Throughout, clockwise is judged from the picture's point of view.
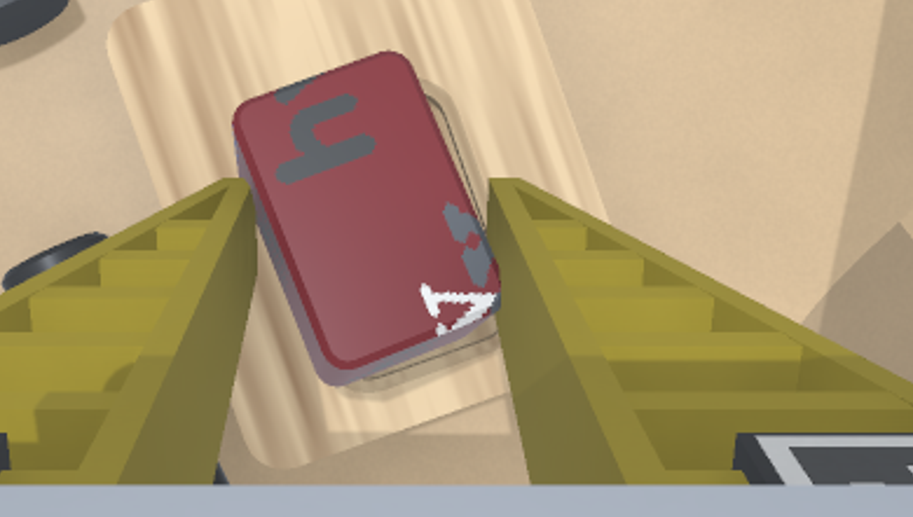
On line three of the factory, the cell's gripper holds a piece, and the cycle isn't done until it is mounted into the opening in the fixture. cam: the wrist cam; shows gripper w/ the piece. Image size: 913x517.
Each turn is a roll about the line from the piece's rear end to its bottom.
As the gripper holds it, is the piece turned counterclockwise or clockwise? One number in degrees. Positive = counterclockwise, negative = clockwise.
+22.2
